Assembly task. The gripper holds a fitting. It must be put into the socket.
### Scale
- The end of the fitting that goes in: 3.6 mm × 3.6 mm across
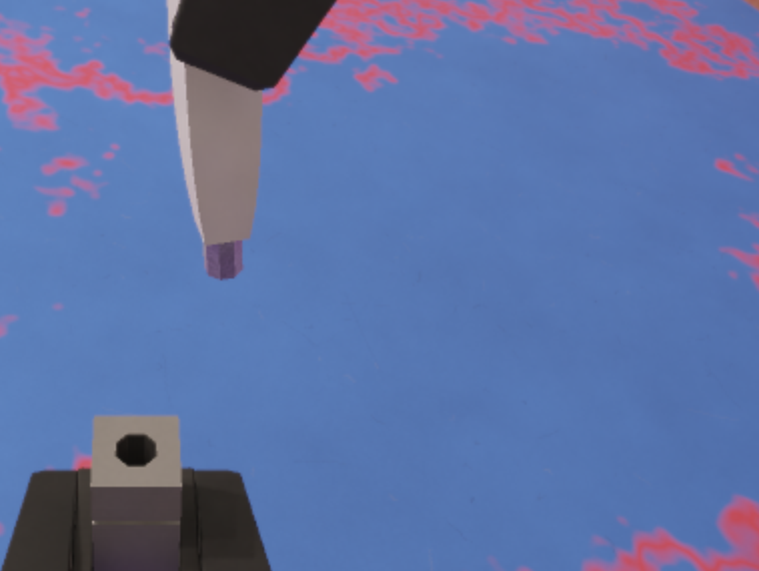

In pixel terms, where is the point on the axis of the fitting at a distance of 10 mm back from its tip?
[219, 182]
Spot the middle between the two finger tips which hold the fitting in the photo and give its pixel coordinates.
[220, 25]
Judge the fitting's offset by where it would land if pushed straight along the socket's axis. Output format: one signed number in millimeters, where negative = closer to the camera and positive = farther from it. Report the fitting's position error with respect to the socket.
3.8
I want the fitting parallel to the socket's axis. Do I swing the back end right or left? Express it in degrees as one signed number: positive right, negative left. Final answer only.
5
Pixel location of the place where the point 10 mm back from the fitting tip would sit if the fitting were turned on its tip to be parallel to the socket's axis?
[228, 186]
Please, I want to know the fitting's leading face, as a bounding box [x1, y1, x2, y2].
[204, 258, 242, 280]
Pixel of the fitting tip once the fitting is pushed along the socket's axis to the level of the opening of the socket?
[213, 425]
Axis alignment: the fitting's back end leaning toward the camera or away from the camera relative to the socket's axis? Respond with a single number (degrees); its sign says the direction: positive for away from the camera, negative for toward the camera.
4
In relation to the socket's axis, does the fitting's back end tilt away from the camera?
yes
